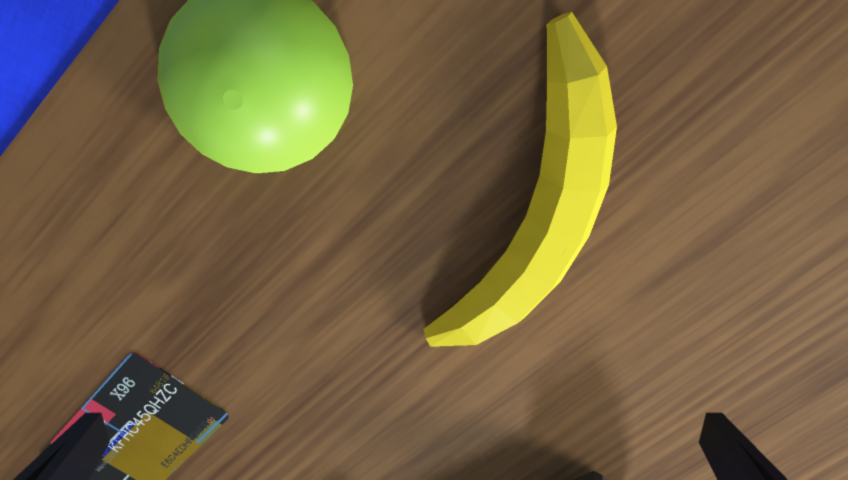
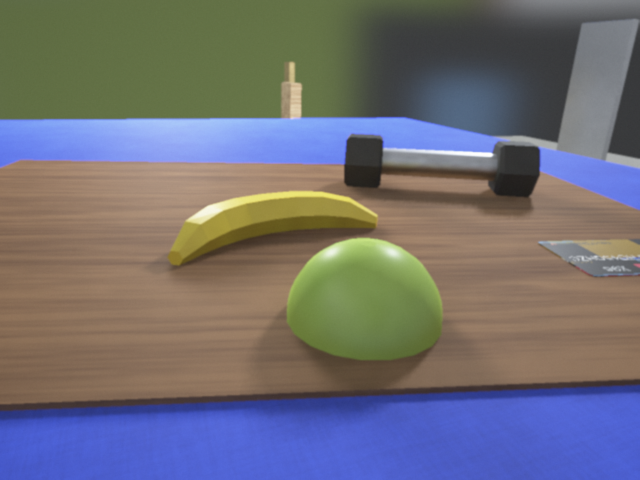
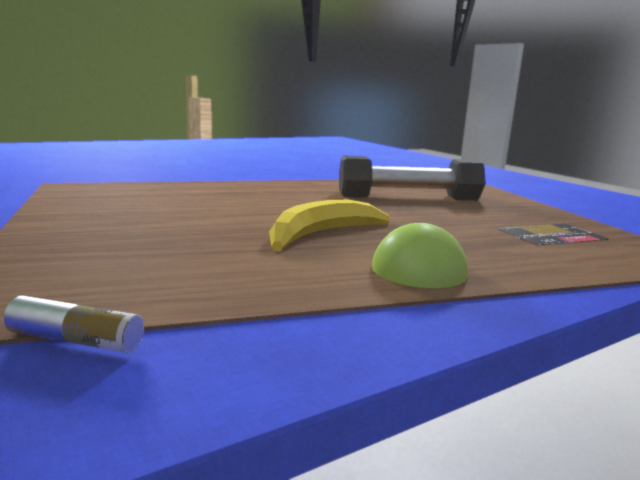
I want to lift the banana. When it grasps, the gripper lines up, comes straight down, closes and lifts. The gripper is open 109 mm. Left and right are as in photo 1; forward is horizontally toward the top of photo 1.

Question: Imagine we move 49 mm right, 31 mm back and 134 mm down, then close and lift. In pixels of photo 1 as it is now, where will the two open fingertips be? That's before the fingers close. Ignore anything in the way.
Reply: (399, 251) and (672, 251)

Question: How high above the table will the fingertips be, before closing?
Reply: 8 mm

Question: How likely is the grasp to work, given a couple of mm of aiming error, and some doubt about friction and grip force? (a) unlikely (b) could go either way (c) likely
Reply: c

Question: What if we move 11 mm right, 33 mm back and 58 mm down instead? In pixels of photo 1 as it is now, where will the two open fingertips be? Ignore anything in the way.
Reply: (261, 377) and (637, 377)

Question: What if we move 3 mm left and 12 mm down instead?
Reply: (120, 385) and (663, 385)

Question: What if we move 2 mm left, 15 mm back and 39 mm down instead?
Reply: (184, 365) and (620, 365)
